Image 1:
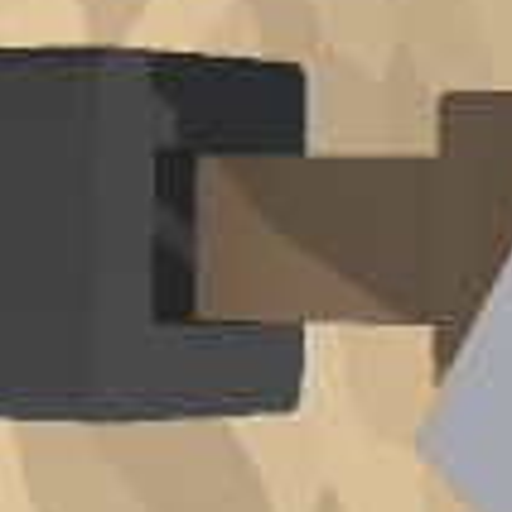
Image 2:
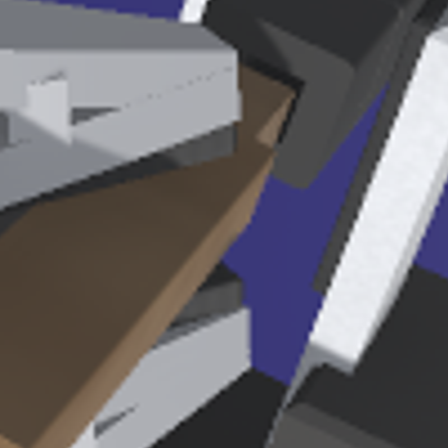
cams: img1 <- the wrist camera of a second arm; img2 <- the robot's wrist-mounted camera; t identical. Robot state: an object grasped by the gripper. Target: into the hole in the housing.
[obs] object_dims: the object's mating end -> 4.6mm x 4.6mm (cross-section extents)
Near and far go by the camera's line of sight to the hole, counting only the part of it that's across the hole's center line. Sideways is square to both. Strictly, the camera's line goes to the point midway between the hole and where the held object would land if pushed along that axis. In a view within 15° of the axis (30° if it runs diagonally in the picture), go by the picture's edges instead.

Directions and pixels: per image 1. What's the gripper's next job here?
It's lined up and straight, so guide it straight in.
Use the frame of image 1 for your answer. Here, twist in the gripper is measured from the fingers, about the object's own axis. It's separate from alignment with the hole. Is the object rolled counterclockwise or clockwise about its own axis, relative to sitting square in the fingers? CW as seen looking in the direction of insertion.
Clockwise
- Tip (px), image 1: (239, 238)
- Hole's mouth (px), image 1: (205, 236)
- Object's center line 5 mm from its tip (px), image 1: (393, 240)
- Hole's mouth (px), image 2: (257, 95)
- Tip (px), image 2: (252, 102)
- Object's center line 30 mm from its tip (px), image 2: (28, 345)
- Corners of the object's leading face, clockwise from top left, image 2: (230, 57), (296, 89), (274, 146), (209, 114)
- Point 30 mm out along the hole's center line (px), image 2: (37, 335)
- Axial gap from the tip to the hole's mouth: 1 mm
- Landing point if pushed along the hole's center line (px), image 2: (258, 94)
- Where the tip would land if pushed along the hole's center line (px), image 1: (206, 237)
